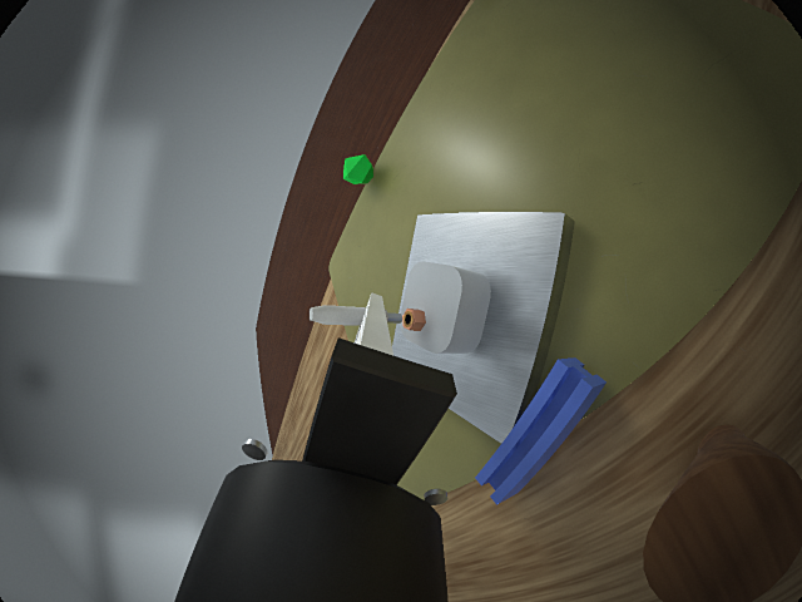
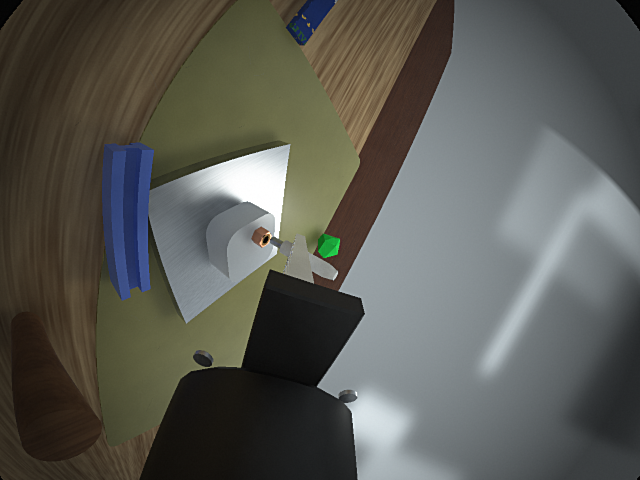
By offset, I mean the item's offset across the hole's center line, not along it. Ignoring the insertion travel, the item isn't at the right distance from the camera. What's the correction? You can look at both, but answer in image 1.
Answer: Bring it closer to the camera.
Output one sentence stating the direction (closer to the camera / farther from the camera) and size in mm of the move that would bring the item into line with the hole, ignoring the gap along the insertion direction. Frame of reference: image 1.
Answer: Move it 2.7 mm closer to the camera.
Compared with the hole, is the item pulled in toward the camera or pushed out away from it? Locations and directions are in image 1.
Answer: Pushed out
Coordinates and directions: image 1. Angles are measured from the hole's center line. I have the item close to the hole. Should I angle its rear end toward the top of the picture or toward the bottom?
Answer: Top
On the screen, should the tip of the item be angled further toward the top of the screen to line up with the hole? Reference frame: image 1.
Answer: No
